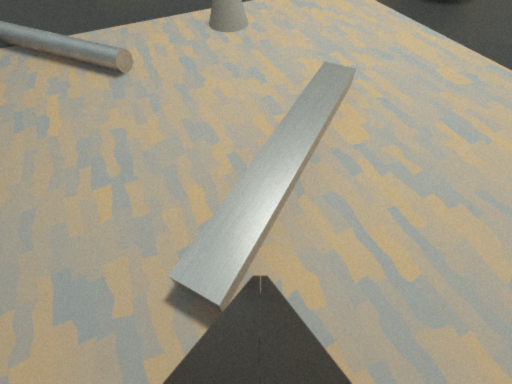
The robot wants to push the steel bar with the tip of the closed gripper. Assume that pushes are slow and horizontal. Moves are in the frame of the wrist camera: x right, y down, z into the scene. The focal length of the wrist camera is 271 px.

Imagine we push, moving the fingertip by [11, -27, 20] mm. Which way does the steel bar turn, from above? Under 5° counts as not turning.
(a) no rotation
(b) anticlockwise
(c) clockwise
a

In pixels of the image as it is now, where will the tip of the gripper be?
[280, 215]
